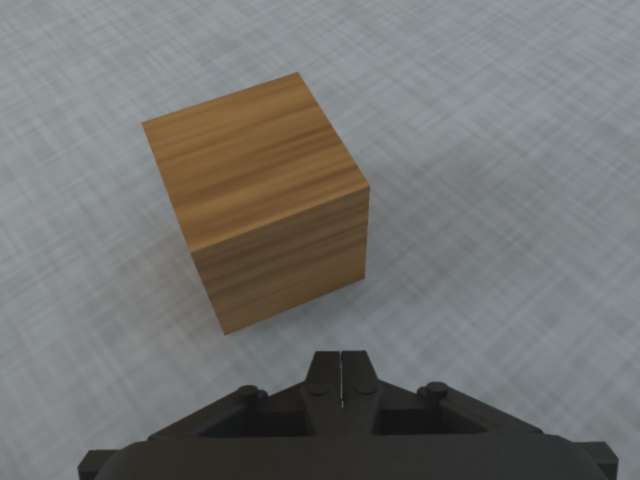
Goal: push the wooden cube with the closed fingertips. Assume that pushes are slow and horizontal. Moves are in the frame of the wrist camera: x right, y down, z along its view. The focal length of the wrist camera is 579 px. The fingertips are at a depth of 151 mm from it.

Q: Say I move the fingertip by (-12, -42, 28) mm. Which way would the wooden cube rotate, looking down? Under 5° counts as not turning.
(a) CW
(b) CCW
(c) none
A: b
